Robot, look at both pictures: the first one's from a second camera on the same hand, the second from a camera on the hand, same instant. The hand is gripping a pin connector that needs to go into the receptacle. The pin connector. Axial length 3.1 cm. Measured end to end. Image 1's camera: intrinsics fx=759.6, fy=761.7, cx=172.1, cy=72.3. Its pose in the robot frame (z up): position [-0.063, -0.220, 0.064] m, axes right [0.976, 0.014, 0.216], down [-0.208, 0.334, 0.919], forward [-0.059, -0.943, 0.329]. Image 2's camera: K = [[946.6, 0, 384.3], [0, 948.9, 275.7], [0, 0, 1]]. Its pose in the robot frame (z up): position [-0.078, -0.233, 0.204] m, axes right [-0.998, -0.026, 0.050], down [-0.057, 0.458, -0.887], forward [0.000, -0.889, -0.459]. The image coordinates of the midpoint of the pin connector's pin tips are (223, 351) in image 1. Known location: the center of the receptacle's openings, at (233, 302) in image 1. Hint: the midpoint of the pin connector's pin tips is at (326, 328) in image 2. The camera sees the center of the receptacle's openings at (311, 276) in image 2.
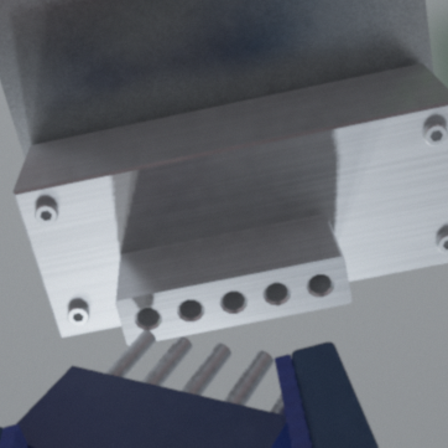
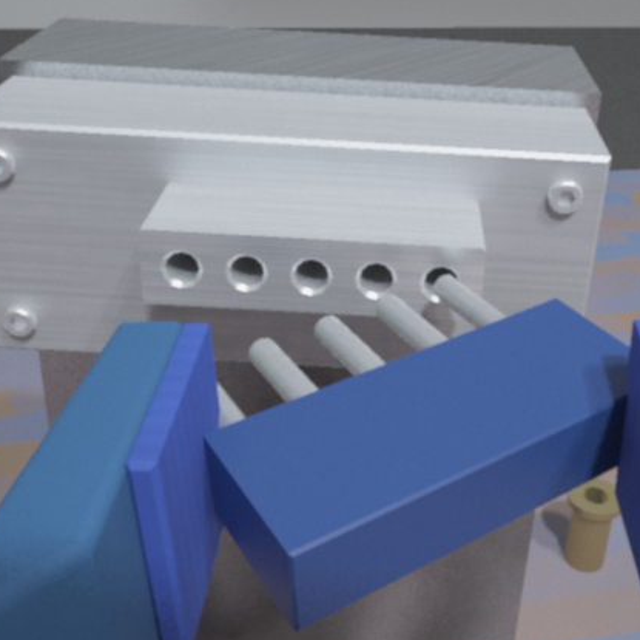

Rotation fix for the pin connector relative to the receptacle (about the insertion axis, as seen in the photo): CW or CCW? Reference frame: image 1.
CW
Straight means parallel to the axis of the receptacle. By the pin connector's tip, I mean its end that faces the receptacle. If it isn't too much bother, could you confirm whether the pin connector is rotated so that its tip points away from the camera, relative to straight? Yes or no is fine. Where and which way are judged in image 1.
No
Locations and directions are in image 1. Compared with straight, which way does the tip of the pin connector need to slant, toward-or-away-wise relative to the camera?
Away from the camera
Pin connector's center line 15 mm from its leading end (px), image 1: (175, 415)
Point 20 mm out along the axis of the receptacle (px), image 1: (245, 381)
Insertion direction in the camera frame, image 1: [-0.01, -0.33, 0.94]
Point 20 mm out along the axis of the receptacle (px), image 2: (293, 364)
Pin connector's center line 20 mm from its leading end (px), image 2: (428, 426)
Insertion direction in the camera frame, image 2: [0.03, -0.46, 0.89]
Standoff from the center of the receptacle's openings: 12.3 mm
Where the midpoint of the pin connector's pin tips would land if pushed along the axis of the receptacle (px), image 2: (334, 277)
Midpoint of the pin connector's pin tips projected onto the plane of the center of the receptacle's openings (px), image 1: (218, 305)
